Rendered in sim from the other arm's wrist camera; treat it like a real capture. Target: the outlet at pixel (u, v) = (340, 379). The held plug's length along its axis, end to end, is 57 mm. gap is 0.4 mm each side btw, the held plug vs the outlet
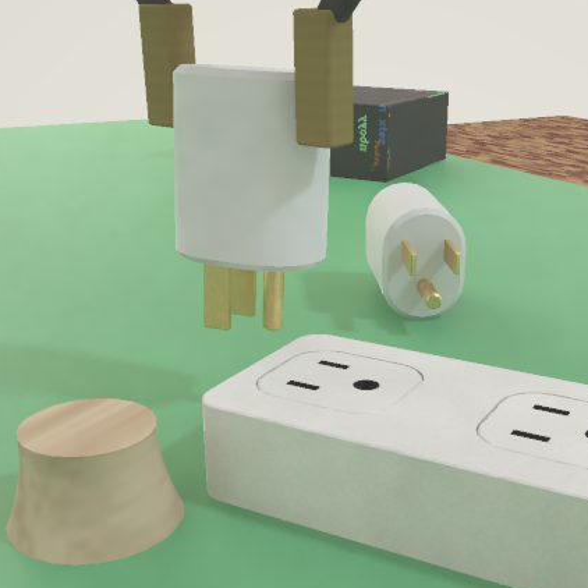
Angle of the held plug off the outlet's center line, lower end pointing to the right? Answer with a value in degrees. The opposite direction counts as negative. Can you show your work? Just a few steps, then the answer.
Lower end at [249, 324]
50 mm back along its center line: [252, 103]
If it were straight, that would be at [242, 104]
The difference has a component of 9.3 px to the right
At about 4.67 px/mm, that's 9.3 / 4.67 = 2.0 mm
Its tail end leans asin(2.0 / 50) = 2° that way, so its lower end points to the left
Answer: -2
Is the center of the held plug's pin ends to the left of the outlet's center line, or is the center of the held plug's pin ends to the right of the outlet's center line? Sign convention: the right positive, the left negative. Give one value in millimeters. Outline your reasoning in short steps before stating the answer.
Lower end at [249, 324], outlet at [340, 379]
Gap along the axis ≈ 0.5 mm
Pushed straight in, it lands at [250, 326]
Its miss has a component of 89.4 px to the left
Scale that way ≈ 4.57 px/mm
Offset = 89.4 / 4.57 = 19.6 mm
Answer: -19.6
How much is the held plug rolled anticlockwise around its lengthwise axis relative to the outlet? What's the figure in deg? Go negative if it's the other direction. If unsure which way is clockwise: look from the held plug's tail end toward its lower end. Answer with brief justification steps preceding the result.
Across its lower end, its midline runs from [218, 319] to [281, 329]
Matched to the outlet, that would run from [221, 318] to [279, 330]
So it's rolled about 7° anticlockwise
Answer: 7
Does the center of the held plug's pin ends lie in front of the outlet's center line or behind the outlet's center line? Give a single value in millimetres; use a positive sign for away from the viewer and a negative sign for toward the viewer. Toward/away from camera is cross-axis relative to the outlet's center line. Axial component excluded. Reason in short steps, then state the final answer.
Lower end at [249, 324], outlet at [340, 379]
Gap along the axis ≈ 0.5 mm
Pushed straight in, it lands at [250, 326]
Its miss has a component of 53.6 px away from the viewer
Scale that way ≈ 1.64 px/mm
Offset = 53.6 / 1.64 = 32.7 mm
Answer: 32.7
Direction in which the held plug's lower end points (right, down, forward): [-0.05, 0.94, 0.33]
